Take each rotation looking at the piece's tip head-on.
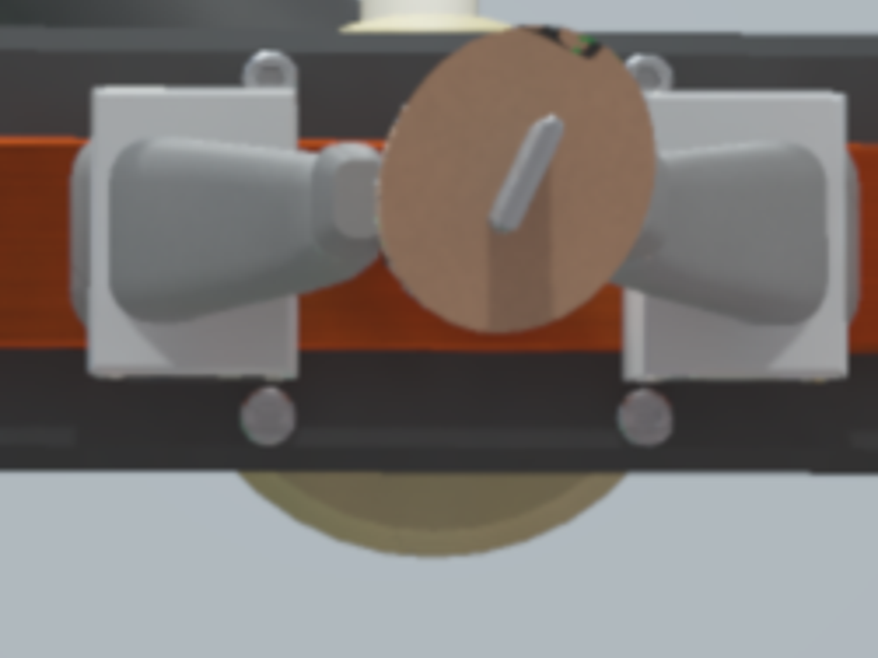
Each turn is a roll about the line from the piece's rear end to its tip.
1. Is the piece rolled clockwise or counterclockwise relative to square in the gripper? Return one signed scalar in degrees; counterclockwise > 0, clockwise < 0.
-25
